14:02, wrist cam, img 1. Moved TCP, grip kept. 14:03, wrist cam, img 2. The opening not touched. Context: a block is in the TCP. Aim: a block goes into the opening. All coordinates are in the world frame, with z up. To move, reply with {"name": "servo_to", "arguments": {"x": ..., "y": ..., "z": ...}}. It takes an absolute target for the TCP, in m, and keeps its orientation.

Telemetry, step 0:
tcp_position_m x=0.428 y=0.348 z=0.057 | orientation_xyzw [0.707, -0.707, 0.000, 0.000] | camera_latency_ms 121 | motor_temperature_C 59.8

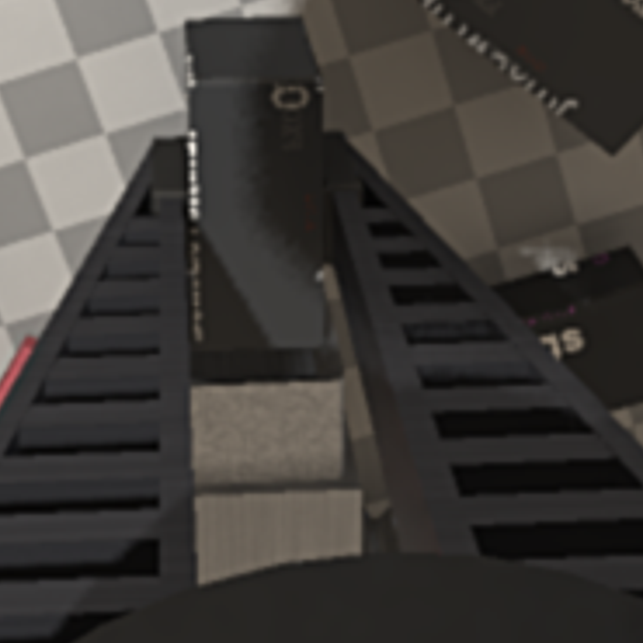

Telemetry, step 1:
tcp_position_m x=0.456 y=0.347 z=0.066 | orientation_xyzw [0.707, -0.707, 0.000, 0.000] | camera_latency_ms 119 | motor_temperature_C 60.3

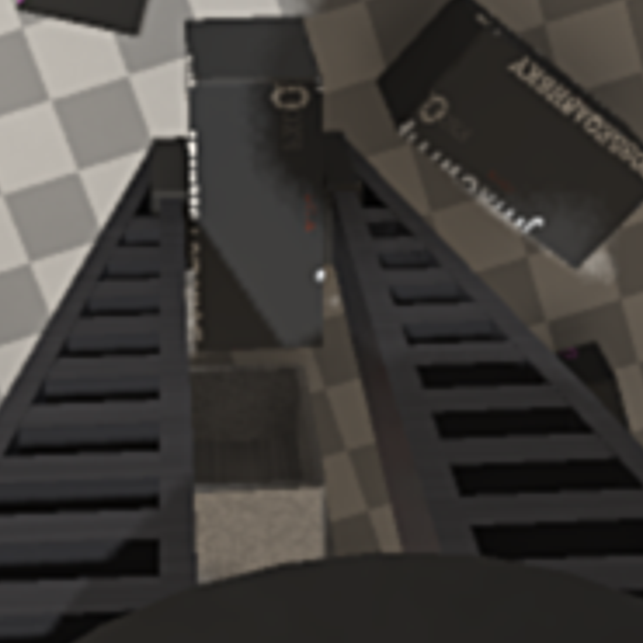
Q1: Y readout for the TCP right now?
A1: 0.347 m

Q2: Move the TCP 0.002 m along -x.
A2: {"name": "servo_to", "arguments": {"x": 0.454, "y": 0.347, "z": 0.066}}

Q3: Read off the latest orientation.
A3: [0.707, -0.707, 0.000, 0.000]
